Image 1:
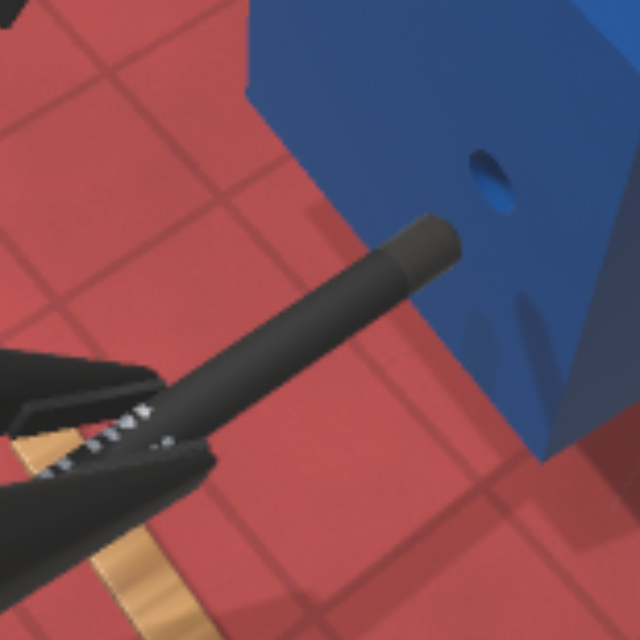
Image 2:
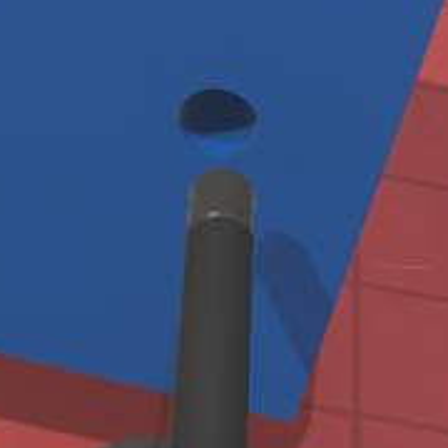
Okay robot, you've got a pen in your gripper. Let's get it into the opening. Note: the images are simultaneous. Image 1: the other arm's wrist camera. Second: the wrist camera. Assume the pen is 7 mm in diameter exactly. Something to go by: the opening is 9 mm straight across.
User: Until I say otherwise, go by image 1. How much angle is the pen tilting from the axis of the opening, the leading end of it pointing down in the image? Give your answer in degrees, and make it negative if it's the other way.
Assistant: -3
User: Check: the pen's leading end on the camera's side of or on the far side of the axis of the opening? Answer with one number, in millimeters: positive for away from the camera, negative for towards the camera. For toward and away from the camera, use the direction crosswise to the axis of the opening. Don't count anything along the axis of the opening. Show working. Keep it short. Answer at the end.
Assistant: Image 1: leading end at (447, 235), opening at (491, 181)
Image 2: leading end at (222, 189), opening at (217, 123)
Let g be the gap along the axis, d the offset away from image 1's camera, and s the offset downward in image 1
s ≈ 2.9 mm
In image 1 it looks 7.9 mm out along the axis: 0.91 g + 0.42 d = 7.9
In image 2 it looks 6.7 mm out along the axis: 0.6 g + 0.72 d + 0.35 s = 6.7
Solving: g = 8.2 mm, d = 1.1 mm
Answer: 1.1
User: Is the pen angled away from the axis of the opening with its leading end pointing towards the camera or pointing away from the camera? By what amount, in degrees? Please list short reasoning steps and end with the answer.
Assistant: If it were straight, the pen would be seen about 67° from end-on
It's seen about 63° from end-on
Its tail end leans 67 - 63 = 4° towards the camera, so its leading end points away from the camera
Answer: away, 4°
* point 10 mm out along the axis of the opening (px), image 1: (426, 219)
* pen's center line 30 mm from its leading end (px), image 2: (212, 382)
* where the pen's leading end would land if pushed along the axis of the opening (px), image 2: (231, 144)
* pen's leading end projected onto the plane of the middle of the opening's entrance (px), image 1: (500, 204)
